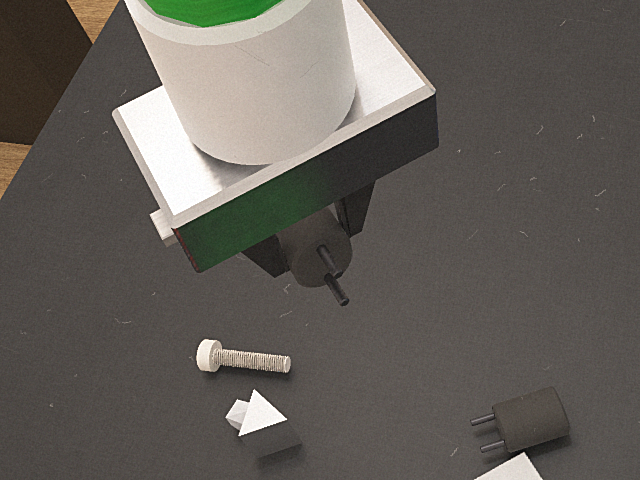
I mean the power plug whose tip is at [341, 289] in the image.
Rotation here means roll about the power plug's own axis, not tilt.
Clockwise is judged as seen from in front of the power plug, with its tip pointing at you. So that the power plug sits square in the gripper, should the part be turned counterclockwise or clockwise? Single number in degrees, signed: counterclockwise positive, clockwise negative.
+3
